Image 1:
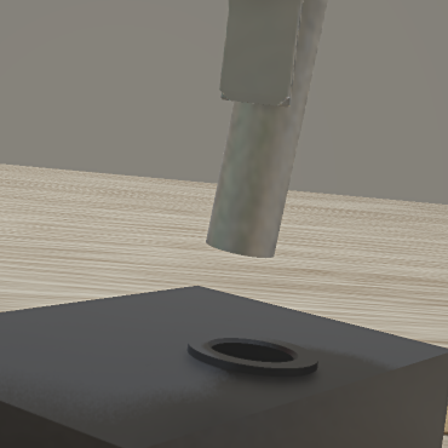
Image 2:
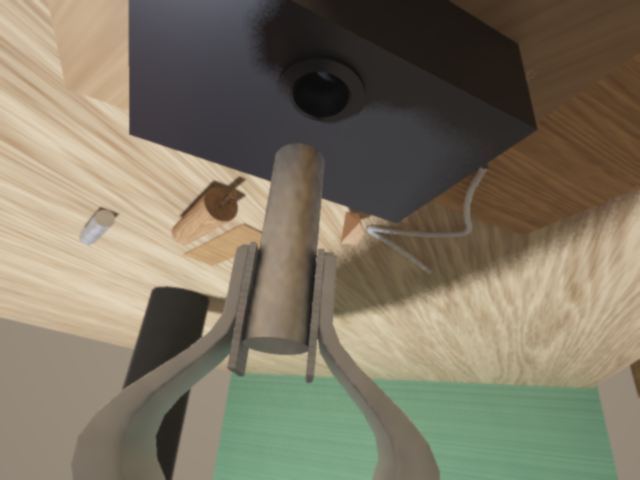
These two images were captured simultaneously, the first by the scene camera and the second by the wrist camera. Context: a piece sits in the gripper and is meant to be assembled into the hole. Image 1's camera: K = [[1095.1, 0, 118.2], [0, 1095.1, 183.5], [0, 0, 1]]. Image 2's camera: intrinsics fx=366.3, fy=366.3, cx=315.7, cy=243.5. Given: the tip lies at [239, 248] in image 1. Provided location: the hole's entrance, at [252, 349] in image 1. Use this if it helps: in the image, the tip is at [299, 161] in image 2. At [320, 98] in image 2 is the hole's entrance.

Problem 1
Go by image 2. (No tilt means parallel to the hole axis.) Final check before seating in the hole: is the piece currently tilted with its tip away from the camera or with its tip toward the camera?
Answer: It is tilted with its tip 5° away from the camera.
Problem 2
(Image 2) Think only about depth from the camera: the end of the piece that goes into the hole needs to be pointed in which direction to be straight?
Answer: Toward the camera
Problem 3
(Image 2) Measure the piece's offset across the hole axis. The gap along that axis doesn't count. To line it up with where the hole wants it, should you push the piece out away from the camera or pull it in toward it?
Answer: Pull in
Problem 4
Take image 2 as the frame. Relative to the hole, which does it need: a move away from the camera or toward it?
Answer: toward
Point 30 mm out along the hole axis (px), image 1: [270, 209]
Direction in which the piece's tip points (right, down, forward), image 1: [-0.18, 0.97, 0.13]
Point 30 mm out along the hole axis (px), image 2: [311, 178]
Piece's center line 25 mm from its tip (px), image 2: [290, 232]
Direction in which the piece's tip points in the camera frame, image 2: [0.07, -0.86, 0.50]
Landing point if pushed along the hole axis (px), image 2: [306, 111]
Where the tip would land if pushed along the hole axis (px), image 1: [228, 340]
